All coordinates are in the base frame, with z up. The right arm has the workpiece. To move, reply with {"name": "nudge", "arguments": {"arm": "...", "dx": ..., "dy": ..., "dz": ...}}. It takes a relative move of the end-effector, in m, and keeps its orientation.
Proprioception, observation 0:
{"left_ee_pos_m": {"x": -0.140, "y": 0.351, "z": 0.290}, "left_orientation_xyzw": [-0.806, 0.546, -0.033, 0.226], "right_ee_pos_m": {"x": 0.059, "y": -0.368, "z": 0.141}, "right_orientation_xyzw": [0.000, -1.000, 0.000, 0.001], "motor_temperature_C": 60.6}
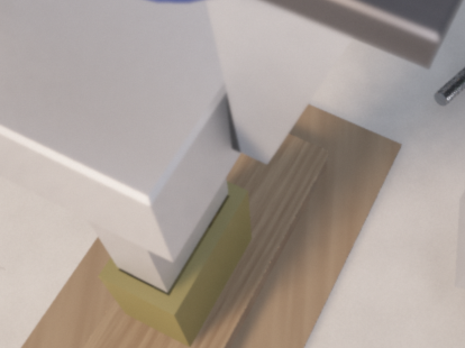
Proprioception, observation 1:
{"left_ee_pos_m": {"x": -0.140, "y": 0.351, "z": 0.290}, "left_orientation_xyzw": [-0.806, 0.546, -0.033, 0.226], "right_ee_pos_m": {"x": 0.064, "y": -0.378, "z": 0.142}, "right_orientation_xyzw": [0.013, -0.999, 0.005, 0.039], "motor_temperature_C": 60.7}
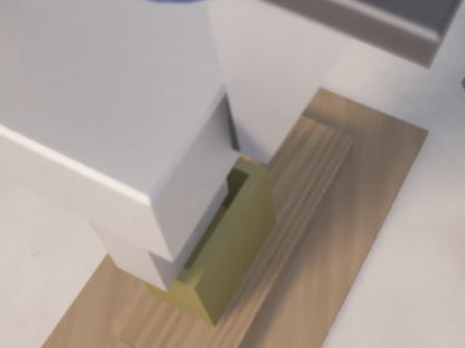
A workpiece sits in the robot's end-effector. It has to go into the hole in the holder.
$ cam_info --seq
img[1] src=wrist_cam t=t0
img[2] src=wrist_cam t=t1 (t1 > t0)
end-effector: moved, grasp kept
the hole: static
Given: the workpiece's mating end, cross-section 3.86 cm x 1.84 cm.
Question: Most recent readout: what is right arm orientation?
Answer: [0.013, -0.999, 0.005, 0.039]
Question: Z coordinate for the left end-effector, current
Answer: 0.290 m
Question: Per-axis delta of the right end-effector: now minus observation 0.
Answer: {"x": 0.005, "y": -0.010, "z": 0.001}
